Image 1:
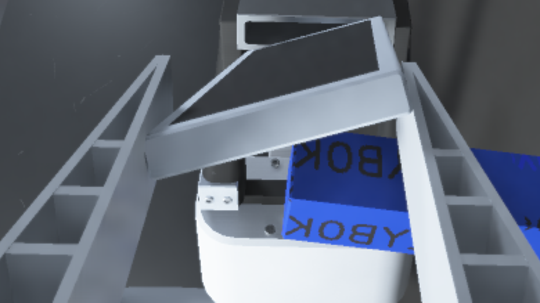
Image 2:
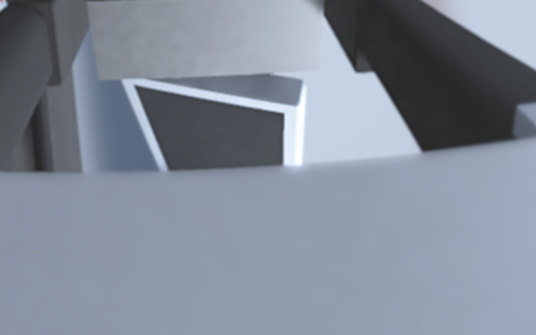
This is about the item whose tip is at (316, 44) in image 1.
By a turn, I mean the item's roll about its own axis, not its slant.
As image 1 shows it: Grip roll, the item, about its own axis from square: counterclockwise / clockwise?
counterclockwise

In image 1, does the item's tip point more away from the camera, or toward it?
away

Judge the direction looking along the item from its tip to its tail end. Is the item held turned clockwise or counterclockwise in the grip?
clockwise

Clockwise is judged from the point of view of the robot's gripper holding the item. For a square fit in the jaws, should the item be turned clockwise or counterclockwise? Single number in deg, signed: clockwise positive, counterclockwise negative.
+17
